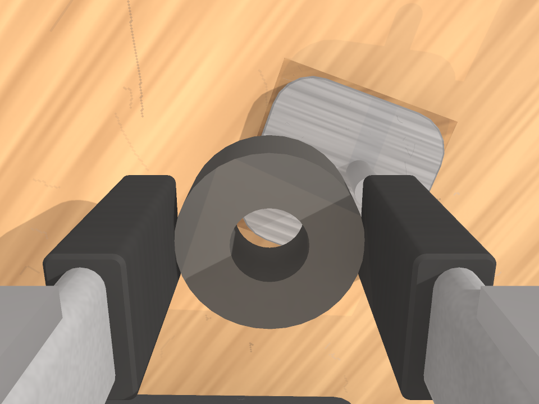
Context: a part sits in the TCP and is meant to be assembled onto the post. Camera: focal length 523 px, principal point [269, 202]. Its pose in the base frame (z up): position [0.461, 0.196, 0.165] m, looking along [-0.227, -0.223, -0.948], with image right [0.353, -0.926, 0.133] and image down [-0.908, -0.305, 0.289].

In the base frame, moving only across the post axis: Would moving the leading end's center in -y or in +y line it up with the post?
-y
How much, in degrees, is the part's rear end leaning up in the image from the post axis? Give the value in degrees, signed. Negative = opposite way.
-5.6
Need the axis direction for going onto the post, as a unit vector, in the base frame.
[0.00, -0.21, -0.98]
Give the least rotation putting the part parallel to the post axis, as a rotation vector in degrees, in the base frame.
[-6, 4, -1]
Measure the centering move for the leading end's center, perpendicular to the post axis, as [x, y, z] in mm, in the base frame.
[8.2, -21.3, 4.7]
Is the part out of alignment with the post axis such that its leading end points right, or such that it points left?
Left
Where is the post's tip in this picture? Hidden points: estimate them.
[370, 192]
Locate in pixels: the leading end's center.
[269, 215]
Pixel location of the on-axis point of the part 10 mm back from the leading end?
[269, 234]
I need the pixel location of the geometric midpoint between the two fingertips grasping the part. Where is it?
[269, 227]
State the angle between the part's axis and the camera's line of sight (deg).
19.9°
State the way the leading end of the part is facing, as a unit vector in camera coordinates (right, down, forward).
[0.00, -0.32, 0.95]
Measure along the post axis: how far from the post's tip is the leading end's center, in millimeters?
Hard to tell when looking along the axis: probably 17 to 31 mm. A look from the side would help.
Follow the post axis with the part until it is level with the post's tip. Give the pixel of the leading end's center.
[276, 190]
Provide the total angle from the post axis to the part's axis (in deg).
6.8°
